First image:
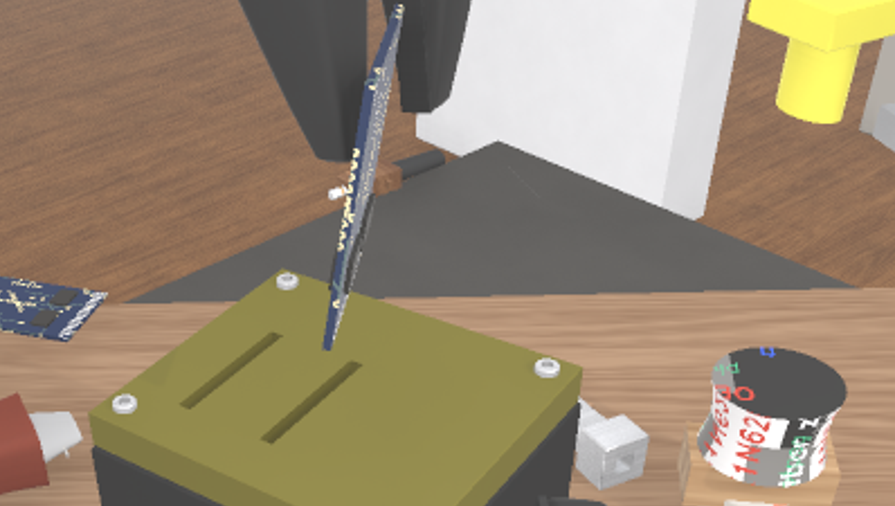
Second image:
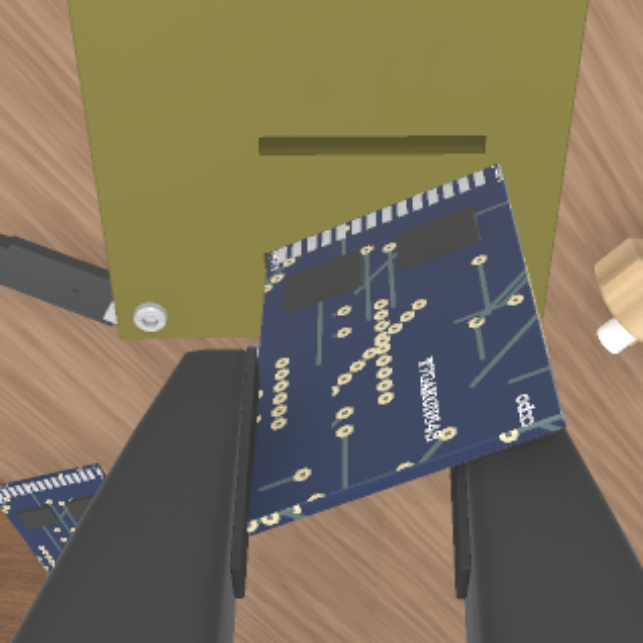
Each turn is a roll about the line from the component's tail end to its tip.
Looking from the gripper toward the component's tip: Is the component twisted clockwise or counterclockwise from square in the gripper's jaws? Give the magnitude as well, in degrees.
Counterclockwise, 24°

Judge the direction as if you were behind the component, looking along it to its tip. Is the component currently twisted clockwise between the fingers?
No

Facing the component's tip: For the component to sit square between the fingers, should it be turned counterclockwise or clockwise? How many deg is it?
Counterclockwise, 24°
